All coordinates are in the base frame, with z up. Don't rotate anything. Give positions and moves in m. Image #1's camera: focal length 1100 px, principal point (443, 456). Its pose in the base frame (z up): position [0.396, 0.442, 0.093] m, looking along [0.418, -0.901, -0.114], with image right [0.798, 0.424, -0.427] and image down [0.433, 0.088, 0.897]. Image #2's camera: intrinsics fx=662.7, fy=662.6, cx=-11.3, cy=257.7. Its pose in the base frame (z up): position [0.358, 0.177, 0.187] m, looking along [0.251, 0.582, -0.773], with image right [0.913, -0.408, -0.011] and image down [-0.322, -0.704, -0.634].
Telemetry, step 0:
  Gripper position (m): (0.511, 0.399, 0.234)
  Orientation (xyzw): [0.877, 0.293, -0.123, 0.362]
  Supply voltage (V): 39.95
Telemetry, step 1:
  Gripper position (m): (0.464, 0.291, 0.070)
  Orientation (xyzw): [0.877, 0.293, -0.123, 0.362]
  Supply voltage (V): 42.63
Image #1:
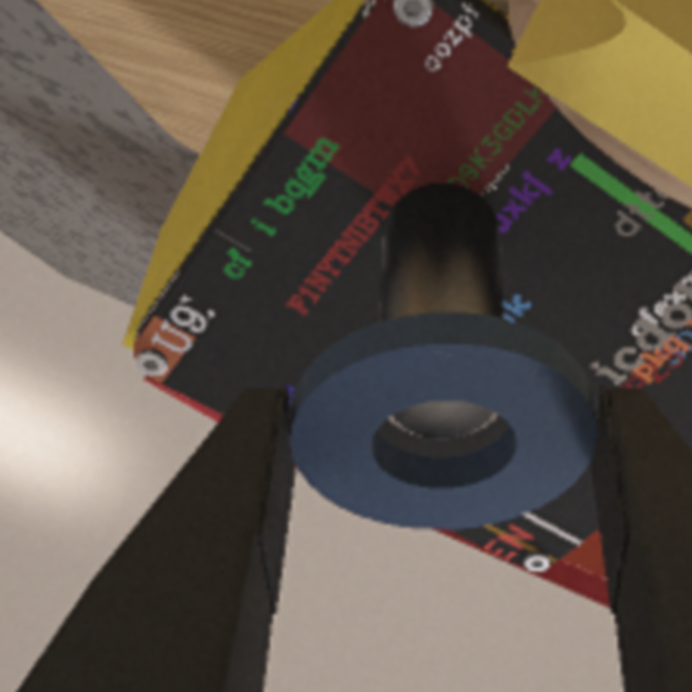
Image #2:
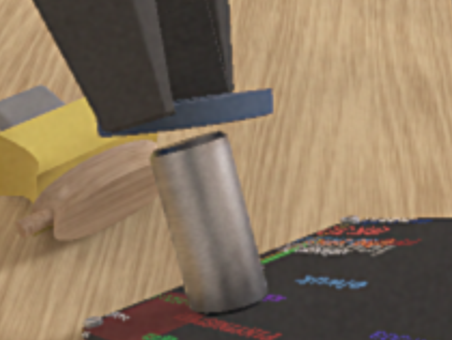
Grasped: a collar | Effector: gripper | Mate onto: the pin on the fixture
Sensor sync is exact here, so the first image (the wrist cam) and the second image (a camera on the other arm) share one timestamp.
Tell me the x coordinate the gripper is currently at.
0.464 m
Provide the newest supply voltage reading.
42.63 V
